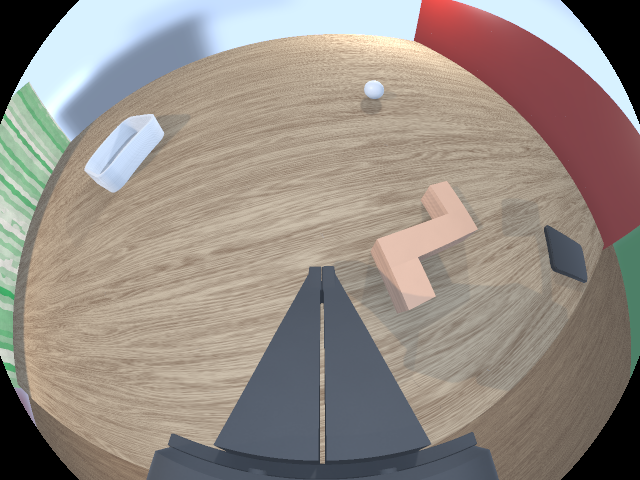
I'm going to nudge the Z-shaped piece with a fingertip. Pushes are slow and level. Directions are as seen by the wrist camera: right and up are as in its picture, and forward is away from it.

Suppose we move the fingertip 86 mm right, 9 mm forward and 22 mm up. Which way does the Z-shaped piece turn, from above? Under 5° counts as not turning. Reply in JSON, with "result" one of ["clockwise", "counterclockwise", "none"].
{"result": "none"}
